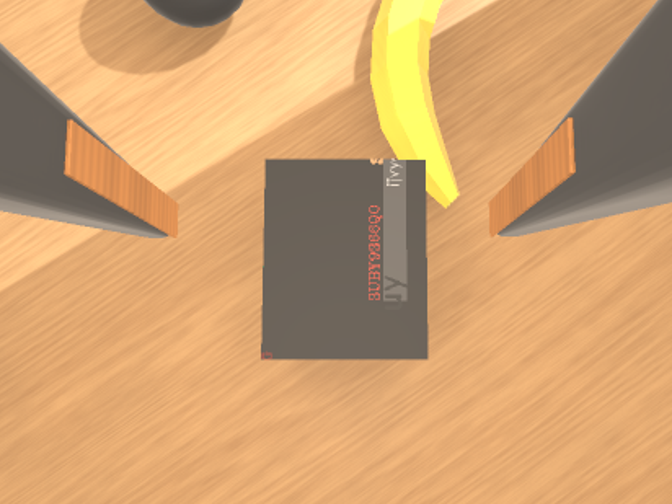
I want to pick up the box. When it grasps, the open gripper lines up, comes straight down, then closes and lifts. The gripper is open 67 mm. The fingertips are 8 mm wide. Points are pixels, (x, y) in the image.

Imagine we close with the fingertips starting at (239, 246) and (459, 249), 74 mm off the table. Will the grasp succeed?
No
